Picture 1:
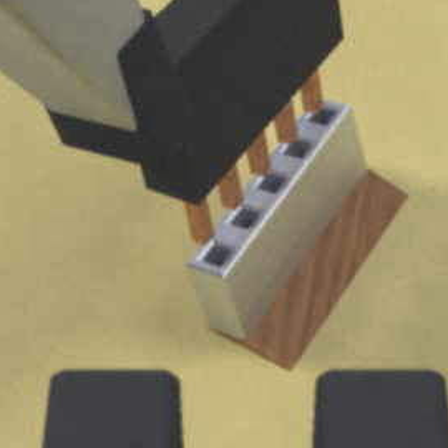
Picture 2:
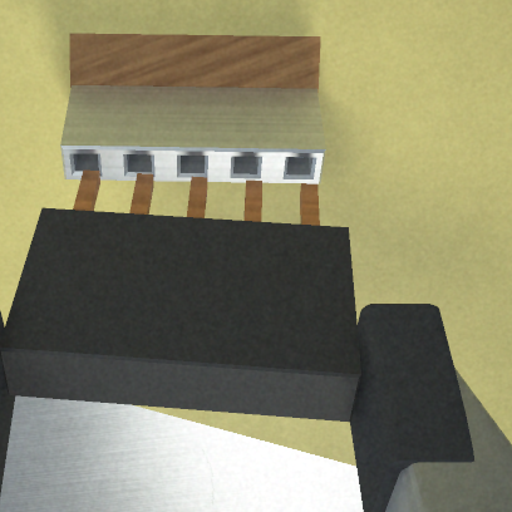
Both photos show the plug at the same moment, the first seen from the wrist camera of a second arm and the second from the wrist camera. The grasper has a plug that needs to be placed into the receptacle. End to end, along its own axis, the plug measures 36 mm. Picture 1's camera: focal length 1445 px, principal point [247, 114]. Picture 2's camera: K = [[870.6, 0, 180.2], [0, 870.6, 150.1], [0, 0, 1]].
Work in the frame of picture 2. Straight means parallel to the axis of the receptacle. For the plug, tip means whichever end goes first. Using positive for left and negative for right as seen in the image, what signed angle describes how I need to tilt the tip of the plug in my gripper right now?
4°
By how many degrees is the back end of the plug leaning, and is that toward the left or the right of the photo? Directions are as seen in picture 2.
4°, toward the left.
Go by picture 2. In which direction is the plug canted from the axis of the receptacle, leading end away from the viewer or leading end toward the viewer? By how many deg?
Away, 4 degrees
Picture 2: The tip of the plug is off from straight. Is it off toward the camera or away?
away
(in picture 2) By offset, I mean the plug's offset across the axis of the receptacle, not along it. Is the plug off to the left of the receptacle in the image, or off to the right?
It's off to the right.
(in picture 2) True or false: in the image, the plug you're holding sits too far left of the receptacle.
False
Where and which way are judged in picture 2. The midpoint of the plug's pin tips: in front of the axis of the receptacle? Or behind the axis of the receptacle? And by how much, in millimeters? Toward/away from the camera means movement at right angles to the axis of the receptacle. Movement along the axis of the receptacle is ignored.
Behind, 0.4 mm
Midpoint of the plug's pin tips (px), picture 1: [261, 170]
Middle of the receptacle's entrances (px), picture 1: [271, 180]
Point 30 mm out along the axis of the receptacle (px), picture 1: [224, 30]
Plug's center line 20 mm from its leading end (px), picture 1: [242, 68]
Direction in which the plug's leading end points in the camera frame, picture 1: [0.14, 0.76, 0.63]
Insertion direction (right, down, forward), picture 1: [0.23, 0.74, 0.63]
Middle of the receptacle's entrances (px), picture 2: [192, 166]
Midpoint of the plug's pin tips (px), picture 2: [199, 183]
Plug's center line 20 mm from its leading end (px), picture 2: [188, 284]
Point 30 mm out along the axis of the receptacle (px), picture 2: [189, 333]
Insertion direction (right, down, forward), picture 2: [0.02, -0.68, 0.73]
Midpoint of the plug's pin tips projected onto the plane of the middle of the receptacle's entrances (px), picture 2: [199, 168]
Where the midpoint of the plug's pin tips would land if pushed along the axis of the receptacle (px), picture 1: [265, 184]
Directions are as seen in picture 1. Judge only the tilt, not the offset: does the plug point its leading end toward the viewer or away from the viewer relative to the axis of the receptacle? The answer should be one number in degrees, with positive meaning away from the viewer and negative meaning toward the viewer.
0
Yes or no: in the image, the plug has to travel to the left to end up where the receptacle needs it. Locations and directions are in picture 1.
No
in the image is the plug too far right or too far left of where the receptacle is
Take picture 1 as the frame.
too far left
